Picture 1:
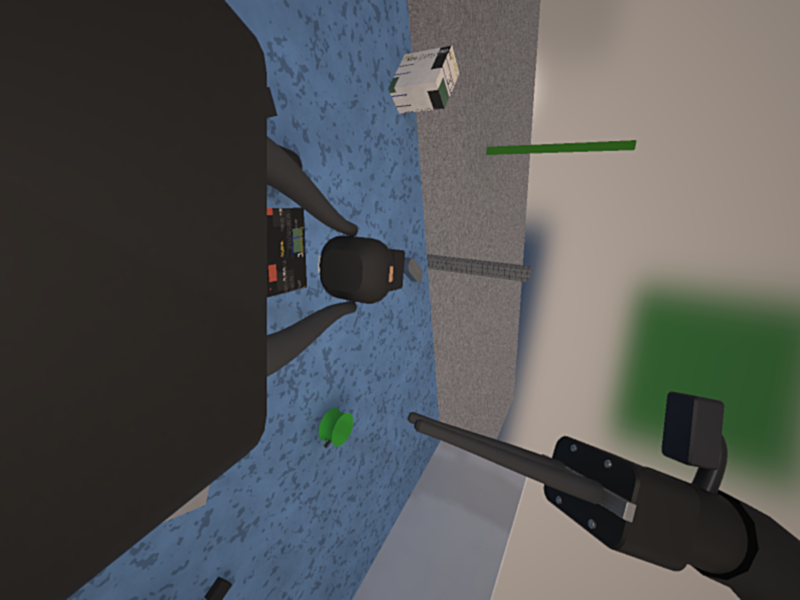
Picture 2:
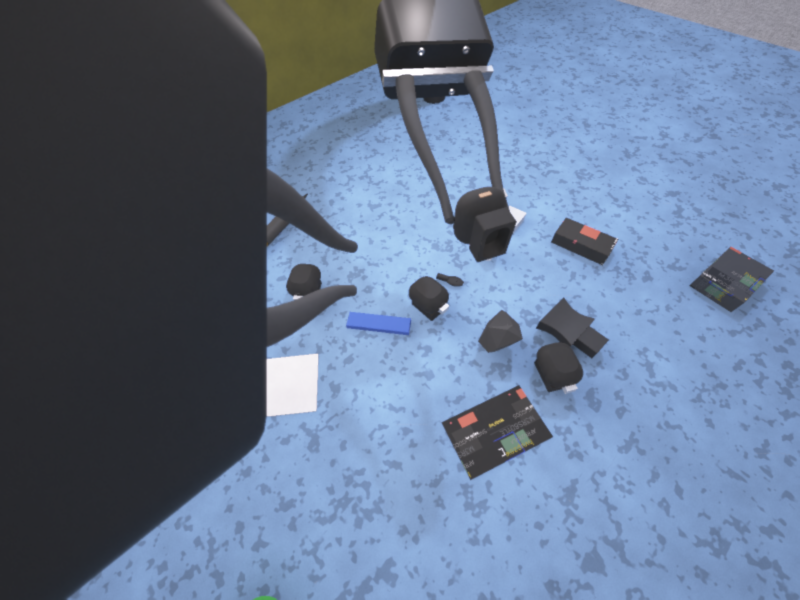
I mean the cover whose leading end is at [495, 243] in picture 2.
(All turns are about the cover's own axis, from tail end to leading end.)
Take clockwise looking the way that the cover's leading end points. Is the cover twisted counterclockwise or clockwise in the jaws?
clockwise
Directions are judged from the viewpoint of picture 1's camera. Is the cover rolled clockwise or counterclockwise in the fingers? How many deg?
6 deg clockwise
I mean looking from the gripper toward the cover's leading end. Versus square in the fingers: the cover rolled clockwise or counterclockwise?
clockwise
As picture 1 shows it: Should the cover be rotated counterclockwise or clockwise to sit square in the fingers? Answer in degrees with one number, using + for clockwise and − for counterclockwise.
-6
